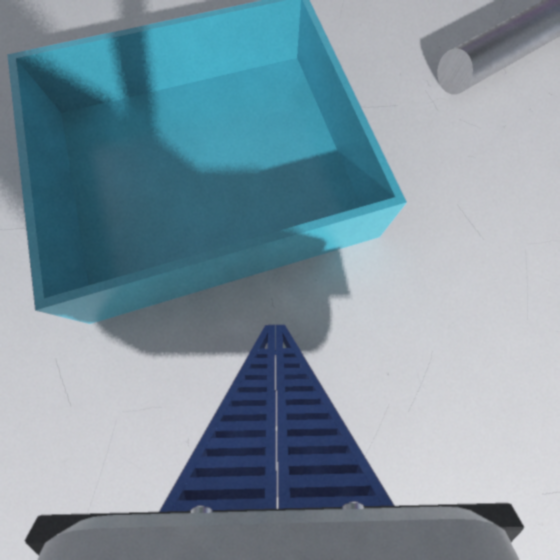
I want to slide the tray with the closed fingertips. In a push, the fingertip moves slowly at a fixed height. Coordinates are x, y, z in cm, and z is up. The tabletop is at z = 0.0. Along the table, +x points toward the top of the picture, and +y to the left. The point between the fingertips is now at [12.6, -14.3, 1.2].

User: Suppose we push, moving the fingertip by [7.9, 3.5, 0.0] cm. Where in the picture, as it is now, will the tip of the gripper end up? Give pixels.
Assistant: [212, 186]

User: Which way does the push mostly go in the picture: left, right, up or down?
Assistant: up

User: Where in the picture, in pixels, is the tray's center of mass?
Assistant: [205, 158]

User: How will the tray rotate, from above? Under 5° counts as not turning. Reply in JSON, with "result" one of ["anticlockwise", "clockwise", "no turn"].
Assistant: {"result": "no turn"}

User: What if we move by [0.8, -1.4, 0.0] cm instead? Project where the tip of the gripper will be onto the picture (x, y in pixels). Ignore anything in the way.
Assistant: [303, 312]

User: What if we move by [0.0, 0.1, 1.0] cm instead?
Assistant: [272, 324]

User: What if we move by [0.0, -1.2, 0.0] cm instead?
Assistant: [300, 328]
